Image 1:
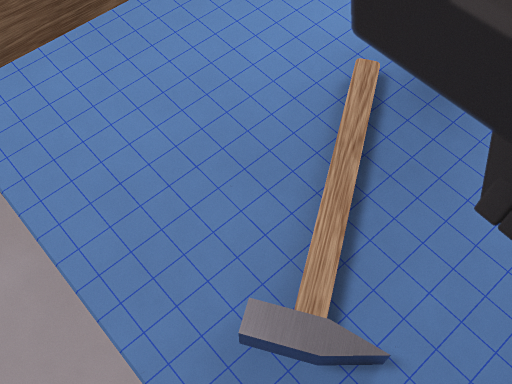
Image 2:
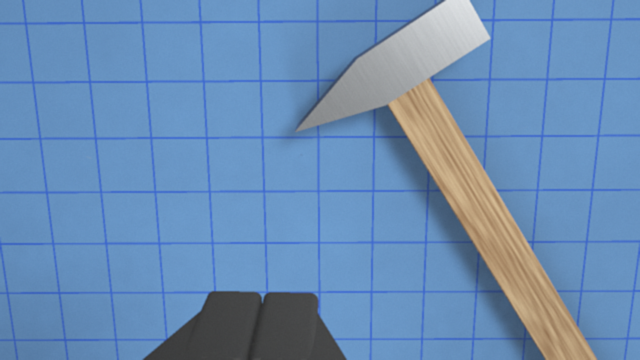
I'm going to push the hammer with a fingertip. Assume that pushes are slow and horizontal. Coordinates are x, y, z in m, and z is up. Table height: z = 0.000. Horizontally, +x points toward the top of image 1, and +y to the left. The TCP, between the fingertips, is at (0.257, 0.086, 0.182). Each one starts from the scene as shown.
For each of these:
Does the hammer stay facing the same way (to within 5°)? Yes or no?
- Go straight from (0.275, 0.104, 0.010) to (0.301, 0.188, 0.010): No
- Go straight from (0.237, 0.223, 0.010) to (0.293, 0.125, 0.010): No
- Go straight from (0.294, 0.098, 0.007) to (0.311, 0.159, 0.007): No
